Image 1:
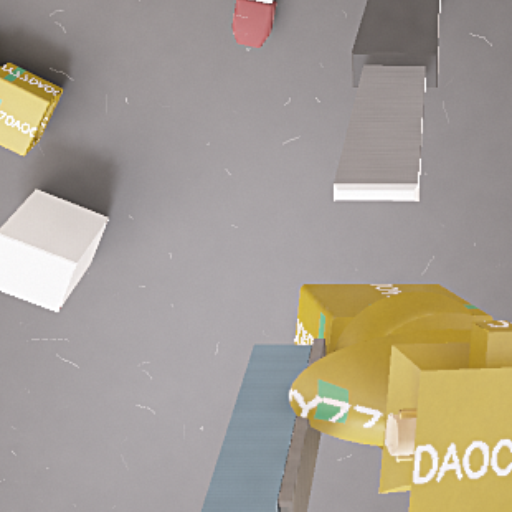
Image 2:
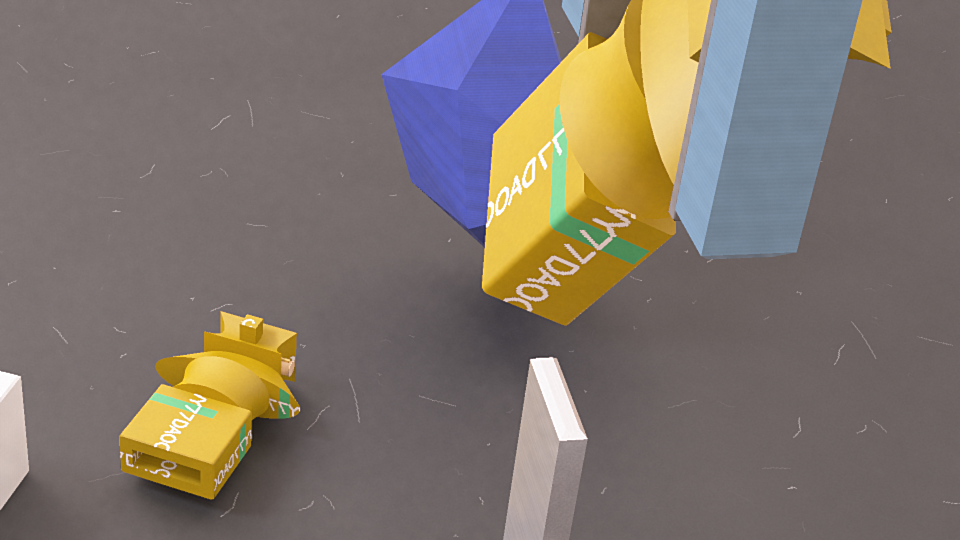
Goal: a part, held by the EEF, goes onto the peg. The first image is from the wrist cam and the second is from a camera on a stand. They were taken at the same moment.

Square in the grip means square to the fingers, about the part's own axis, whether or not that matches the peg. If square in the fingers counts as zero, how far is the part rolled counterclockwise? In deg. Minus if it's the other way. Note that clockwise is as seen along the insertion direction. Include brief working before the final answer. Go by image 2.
Across its leading end, its midline runs from (486, 208) to (570, 245)
Square in the fingers, that would run from (486, 212) to (570, 241)
So it's rolled about 5° clockwise
Answer: -5

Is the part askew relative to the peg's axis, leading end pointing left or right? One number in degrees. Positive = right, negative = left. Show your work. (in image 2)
Leading end at (529, 227)
30 mm back along its center line: (665, 96)
If it were straight, that would be at (558, 20)
The difference has a component of 117.3 px right
At about 8.41 px/mm, that's 117.3 / 8.41 = 13.9 mm
Its back end leans asin(13.9 / 30) = 28° that way, so its leading end points left
Answer: -28

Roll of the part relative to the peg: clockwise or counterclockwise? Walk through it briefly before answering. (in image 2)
Across its leading end, its midline runs from (486, 208) to (570, 245)
Matched to the peg, that would run from (486, 215) to (570, 238)
So it's rolled about 9° clockwise
Answer: clockwise

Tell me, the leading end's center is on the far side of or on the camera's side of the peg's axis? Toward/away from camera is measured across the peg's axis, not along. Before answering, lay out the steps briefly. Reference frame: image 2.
Image 2: leading end at (529, 227), peg at (559, 392)
Image 1: leading end at (370, 320), peg at (375, 195)
Let g be the gap along the axis, d the offset away from image 2's camera, and s the offset to the right in image 2
s ≈ -7.5 mm
In image 2 it looks 20.7 mm out along the axis: 0.78 g + 0.63 d + 0.01 s = 20.7
In image 1 it looks 2.5 mm across the axis (right is positive): -0.98 d + 0.17 s = 2.5
Solving: g = 29.7 mm, d = -3.9 mm
Answer: camera's side

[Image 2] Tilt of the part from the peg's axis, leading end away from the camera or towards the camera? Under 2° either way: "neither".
away

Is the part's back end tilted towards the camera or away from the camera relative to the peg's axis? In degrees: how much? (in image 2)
towards, 15°
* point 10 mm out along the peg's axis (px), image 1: (371, 220)
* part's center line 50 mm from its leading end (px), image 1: (484, 424)
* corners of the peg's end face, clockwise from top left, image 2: (539, 358), (552, 357), (579, 429), (565, 429)
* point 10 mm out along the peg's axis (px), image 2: (568, 337)
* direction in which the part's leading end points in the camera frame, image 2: [-0.52, 0.49, 0.70]
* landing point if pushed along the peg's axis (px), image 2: (504, 401)
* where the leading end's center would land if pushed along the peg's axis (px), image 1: (382, 229)

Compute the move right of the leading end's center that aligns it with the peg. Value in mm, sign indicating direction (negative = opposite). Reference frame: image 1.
-2.4

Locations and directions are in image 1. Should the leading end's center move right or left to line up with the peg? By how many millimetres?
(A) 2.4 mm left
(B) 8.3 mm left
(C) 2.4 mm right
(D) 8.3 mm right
A

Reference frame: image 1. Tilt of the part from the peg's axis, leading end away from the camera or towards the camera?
away

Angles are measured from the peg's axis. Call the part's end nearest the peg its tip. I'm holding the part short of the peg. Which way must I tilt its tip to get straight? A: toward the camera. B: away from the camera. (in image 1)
A
